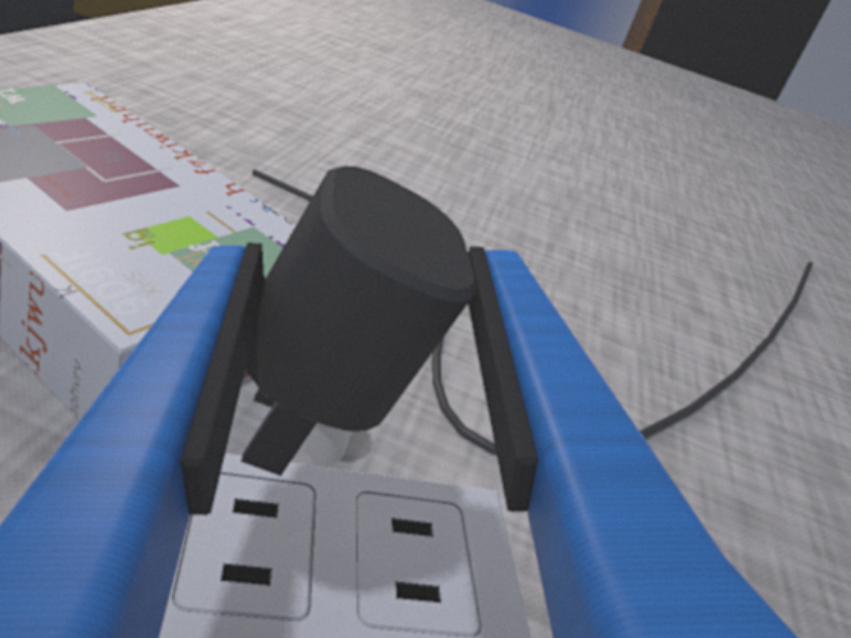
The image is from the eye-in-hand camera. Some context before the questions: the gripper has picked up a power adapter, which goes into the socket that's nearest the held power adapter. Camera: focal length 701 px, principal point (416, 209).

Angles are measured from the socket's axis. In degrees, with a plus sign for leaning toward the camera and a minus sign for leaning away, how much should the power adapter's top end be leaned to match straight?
+3°

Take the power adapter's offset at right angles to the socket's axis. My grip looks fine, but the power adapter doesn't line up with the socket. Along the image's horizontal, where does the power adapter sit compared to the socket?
To the left of it.

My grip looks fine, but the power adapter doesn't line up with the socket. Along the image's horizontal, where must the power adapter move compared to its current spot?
To the right of it.

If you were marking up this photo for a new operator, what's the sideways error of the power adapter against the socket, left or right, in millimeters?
Left, 2 mm

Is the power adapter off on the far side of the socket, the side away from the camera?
No

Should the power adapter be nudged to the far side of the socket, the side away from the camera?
Yes

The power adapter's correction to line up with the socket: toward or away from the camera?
Away

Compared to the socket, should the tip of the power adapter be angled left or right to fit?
Right.
